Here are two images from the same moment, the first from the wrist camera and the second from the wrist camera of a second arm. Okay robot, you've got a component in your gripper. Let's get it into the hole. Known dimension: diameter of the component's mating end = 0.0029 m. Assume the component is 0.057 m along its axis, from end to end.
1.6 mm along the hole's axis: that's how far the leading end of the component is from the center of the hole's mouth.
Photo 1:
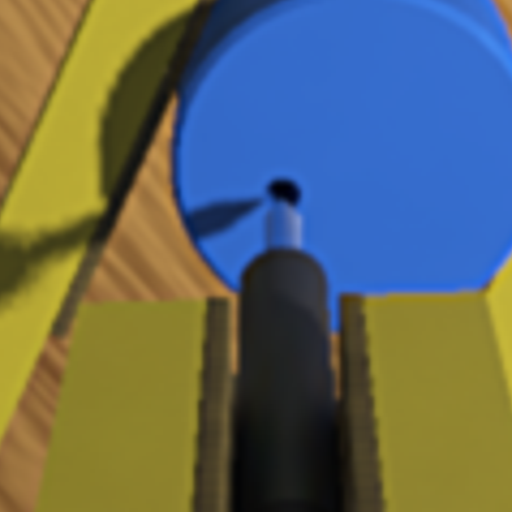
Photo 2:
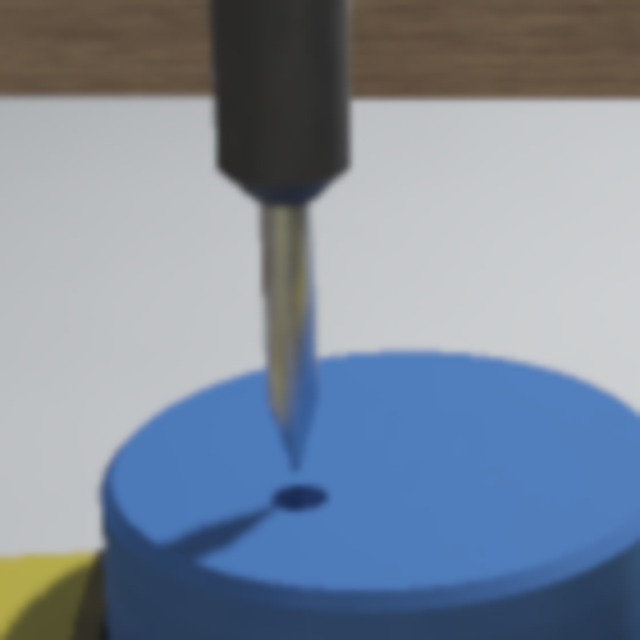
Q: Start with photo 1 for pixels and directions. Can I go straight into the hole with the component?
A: Yes. It's lined up and straight, so slide it straight in.
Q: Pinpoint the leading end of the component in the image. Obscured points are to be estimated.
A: (281, 201)
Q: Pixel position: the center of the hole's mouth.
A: (282, 195)
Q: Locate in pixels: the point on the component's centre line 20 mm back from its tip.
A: (283, 300)
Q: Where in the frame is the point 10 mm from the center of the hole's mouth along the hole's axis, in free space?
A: (283, 240)
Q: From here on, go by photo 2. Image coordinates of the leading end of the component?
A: (295, 470)
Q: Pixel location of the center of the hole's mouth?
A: (299, 497)
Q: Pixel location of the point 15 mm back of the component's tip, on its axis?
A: (286, 212)
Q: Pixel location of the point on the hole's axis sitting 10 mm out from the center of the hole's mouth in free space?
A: (292, 329)
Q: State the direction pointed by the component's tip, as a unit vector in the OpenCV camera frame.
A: [-0.02, 0.95, 0.32]
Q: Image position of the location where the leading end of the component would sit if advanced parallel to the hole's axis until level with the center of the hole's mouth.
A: (296, 497)
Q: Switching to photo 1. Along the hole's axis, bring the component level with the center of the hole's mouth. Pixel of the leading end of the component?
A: (281, 193)
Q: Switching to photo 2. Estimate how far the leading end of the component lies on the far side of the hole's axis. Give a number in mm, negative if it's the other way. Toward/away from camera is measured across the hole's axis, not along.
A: 0
